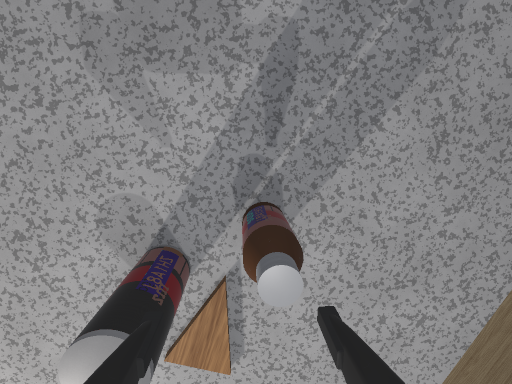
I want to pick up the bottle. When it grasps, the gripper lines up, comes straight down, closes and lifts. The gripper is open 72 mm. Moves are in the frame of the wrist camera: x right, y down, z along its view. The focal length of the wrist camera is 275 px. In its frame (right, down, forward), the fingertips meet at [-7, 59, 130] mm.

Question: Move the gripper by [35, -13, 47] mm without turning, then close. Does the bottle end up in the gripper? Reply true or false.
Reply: false

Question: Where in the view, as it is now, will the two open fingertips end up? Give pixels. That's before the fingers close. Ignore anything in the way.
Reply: [243, 264] and [354, 261]

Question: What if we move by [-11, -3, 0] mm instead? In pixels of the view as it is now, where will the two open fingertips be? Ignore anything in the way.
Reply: [141, 311] and [294, 307]

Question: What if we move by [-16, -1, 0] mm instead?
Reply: [131, 316] and [284, 311]

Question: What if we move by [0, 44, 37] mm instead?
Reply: [184, 363] and [303, 358]

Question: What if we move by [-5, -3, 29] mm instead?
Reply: [172, 290] and [297, 286]

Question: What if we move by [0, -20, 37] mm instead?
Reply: [185, 256] and [303, 254]

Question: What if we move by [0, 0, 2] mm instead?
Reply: [166, 316] and [316, 311]

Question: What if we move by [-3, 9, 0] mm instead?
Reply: [159, 338] and [311, 333]

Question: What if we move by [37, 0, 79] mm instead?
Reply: [248, 270] and [342, 268]
